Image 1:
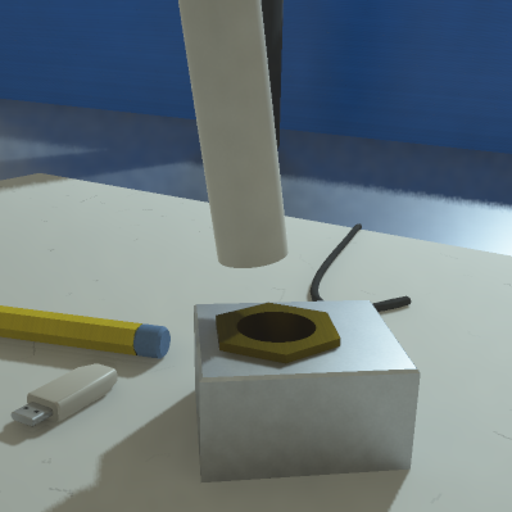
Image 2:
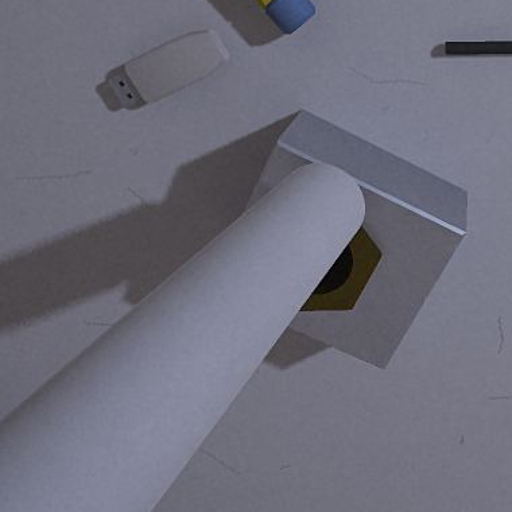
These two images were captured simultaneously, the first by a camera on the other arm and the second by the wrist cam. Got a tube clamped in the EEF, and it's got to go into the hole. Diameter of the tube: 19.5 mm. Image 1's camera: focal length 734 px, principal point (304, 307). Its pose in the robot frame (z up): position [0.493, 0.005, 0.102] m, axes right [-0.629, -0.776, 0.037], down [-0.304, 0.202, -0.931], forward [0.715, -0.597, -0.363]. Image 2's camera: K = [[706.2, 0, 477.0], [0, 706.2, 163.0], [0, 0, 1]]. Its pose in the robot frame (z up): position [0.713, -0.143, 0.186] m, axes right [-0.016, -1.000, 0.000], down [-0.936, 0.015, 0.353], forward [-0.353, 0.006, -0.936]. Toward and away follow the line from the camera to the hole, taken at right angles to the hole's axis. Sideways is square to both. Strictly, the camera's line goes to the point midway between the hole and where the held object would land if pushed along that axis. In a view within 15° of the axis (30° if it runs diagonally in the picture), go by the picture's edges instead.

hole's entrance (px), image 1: (276, 326)
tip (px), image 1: (253, 255)
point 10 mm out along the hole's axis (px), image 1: (277, 289)
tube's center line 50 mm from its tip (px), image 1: (228, 64)
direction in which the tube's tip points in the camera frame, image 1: [0.09, 0.91, 0.41]
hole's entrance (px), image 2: (312, 259)
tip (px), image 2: (322, 204)
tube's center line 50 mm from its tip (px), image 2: (213, 321)
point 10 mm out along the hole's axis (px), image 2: (303, 279)
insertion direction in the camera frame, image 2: [0.00, -0.35, 0.94]
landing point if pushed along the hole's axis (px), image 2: (333, 183)
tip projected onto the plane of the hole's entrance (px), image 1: (252, 297)
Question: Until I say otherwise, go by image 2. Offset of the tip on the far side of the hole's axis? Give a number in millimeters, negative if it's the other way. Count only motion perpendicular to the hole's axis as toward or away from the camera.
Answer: -21.4
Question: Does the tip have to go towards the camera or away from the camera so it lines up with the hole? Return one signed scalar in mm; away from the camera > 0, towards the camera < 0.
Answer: 21.4
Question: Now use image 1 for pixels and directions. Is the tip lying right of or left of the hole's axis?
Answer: left
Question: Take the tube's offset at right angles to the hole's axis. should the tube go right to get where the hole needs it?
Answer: yes
